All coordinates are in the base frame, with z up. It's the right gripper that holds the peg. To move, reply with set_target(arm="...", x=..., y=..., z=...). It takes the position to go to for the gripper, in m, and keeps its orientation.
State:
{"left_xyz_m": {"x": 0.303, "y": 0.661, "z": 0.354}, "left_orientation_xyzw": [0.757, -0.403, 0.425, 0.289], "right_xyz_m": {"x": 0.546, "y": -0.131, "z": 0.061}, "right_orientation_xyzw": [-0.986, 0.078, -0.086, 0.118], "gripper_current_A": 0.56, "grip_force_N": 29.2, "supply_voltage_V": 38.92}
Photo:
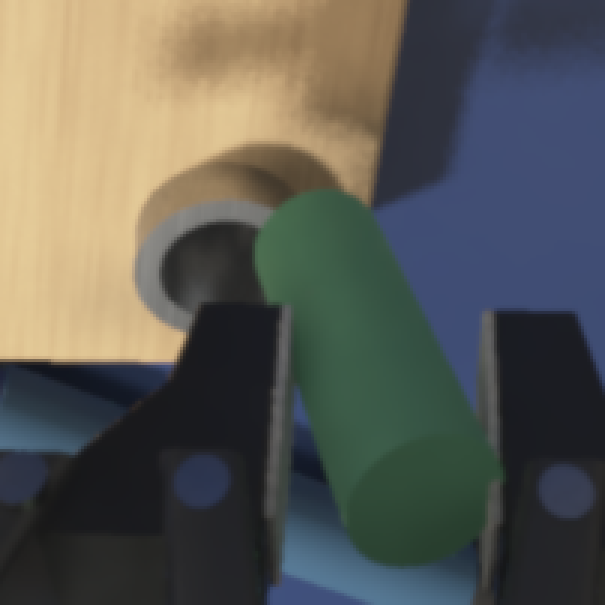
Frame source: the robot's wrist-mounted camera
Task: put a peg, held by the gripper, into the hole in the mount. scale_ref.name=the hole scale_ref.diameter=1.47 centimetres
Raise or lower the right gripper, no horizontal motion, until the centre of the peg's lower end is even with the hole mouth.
set_target(arm="right", x=0.546, y=-0.131, z=0.052)

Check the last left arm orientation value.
[0.757, -0.403, 0.425, 0.289]
